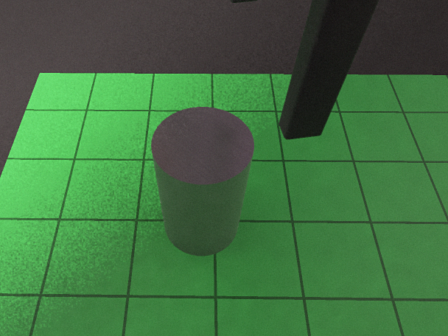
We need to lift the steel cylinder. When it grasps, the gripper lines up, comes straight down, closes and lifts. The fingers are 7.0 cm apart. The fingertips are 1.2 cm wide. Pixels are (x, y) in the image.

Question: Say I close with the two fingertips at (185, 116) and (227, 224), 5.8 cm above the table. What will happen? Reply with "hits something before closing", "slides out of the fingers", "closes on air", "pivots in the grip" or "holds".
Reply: holds
